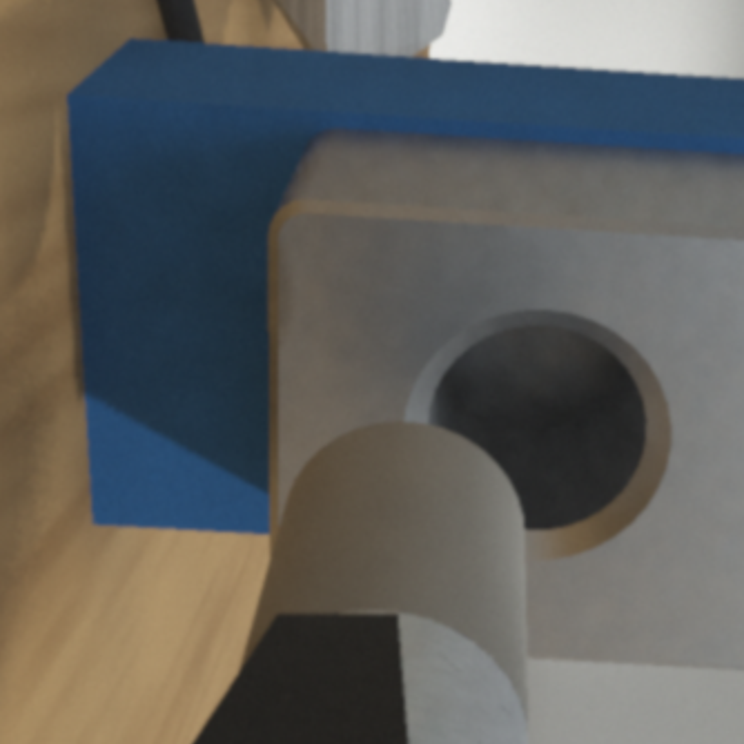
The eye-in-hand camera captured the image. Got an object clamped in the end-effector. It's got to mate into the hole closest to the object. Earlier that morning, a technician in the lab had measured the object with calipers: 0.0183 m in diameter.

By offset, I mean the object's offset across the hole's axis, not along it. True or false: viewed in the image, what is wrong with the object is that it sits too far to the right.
False
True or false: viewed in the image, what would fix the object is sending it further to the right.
True
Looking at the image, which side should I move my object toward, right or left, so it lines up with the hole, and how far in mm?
Right, 10.4 mm
